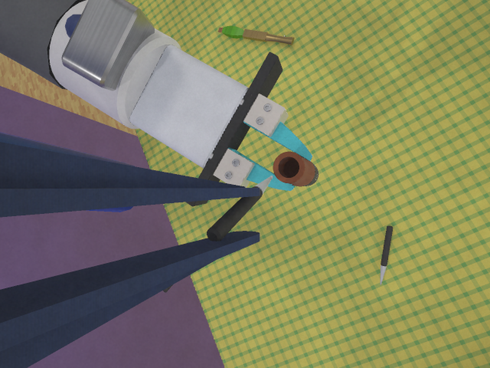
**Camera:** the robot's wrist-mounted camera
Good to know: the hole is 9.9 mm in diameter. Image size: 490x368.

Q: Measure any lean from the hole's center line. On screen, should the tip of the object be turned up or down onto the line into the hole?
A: down
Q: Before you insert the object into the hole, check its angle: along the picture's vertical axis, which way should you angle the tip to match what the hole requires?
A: Down
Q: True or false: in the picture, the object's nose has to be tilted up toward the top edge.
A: False
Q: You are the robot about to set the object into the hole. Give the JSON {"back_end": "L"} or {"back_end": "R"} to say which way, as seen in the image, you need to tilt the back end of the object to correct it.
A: {"back_end": "R"}
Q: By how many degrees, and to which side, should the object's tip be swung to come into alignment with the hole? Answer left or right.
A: 12 degrees, left
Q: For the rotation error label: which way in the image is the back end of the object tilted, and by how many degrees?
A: Left, 12°
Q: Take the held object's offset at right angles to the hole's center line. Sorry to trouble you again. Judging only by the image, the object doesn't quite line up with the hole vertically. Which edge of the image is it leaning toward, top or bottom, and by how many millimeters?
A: Bottom, 4.3 mm
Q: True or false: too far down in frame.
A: True
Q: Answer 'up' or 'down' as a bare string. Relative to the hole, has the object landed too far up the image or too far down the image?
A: down
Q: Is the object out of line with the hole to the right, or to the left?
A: left
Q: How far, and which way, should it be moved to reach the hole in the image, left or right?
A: 7.8 mm right
